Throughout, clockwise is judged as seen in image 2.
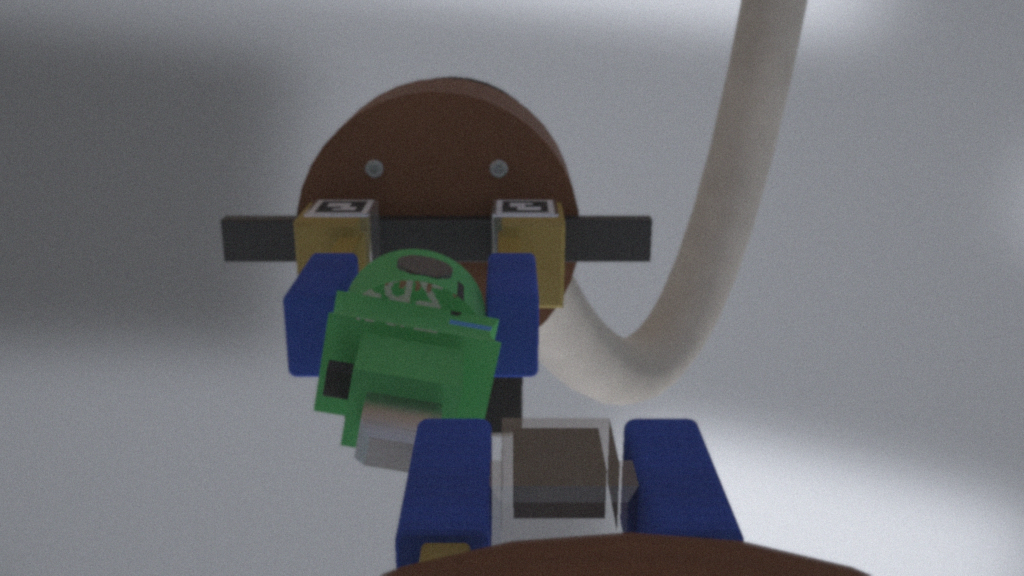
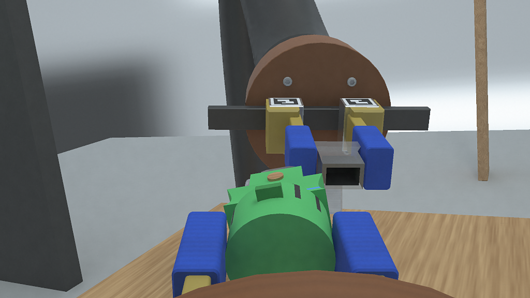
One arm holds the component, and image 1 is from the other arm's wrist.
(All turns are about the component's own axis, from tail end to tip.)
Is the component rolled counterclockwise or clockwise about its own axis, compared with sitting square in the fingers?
Counterclockwise

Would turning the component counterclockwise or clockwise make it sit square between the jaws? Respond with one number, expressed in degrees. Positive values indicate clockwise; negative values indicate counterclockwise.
12
